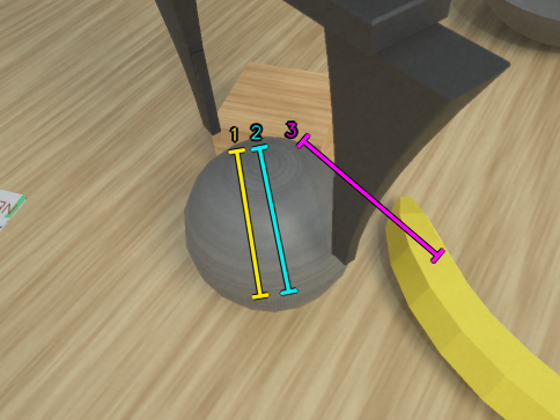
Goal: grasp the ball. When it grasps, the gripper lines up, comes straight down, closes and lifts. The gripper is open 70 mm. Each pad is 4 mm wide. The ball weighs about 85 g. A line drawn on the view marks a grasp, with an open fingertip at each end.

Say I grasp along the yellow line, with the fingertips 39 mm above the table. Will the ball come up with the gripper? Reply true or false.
true
